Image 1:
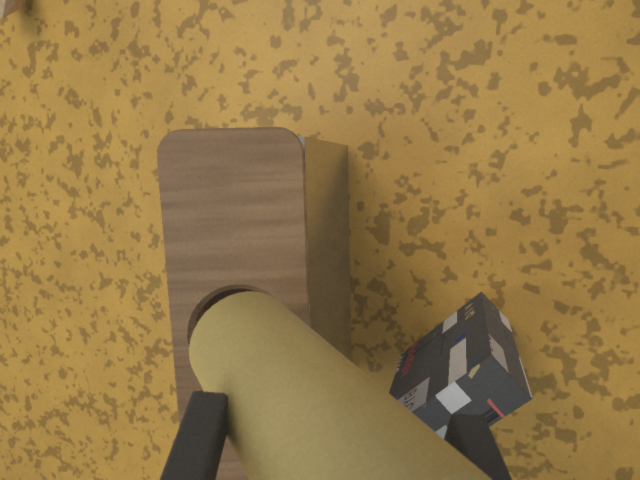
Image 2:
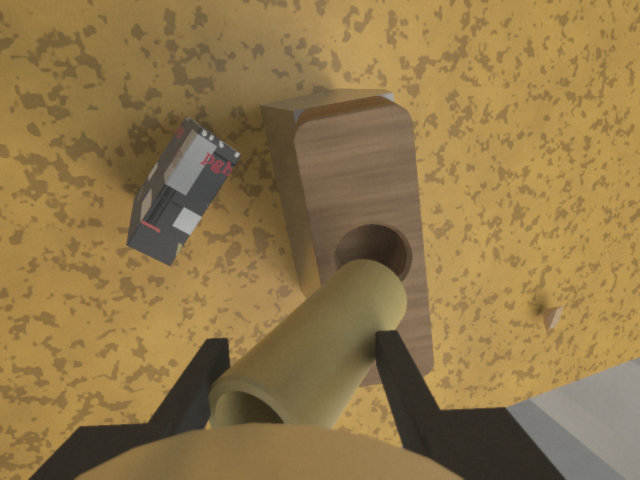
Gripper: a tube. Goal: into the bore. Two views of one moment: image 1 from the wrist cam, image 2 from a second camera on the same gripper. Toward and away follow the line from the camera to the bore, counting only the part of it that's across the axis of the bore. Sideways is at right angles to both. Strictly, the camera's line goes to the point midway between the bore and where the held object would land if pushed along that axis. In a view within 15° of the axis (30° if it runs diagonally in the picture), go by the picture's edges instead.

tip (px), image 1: (243,342)
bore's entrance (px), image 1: (240,335)
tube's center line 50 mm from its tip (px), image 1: (338,460)
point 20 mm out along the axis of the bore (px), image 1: (229,362)
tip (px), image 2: (368,295)
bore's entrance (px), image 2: (371,260)
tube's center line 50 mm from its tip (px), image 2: (303,372)
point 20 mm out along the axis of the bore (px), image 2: (377,283)
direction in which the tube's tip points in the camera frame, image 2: [0.46, -0.32, 0.83]
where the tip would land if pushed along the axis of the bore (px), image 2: (363,272)
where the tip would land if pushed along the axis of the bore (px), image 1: (252,319)
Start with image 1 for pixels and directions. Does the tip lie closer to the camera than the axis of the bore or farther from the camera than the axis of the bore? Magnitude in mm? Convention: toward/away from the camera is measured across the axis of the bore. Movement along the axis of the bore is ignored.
closer, 6.3 mm
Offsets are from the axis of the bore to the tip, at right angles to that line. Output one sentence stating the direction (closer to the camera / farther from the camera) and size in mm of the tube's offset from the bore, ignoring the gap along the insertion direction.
The tube is 6.3 mm closer to the camera.
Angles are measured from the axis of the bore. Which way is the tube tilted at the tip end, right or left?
Left
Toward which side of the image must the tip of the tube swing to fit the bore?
Right
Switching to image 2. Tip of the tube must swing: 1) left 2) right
1
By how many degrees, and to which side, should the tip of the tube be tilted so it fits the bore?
27° to the left
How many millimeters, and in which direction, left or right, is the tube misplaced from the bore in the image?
4.4 mm, left
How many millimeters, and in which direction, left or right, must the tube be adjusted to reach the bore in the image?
4.4 mm, right
